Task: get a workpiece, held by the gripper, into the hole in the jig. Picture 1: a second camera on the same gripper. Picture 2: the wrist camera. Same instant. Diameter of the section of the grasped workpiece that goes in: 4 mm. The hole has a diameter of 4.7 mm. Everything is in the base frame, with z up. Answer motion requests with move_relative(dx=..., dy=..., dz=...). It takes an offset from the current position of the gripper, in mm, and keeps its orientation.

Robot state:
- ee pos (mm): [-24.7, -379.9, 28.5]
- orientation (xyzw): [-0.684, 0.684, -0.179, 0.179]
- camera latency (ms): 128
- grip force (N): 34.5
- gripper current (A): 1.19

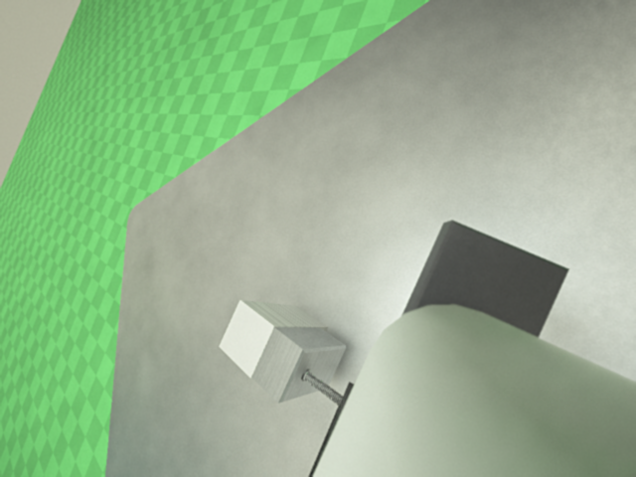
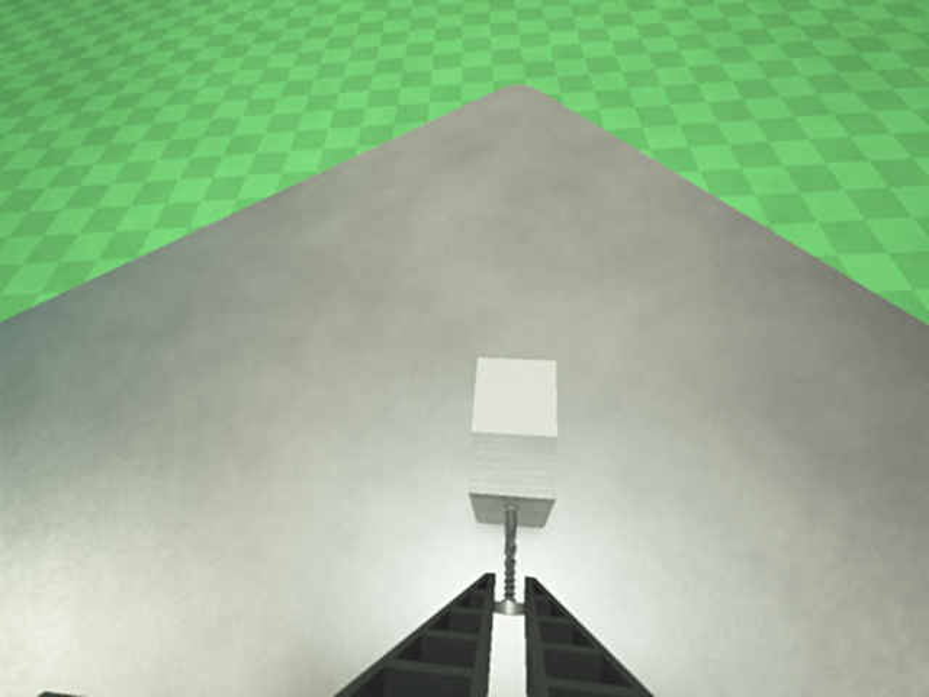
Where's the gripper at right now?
[-24.7, -379.9, 28.5]
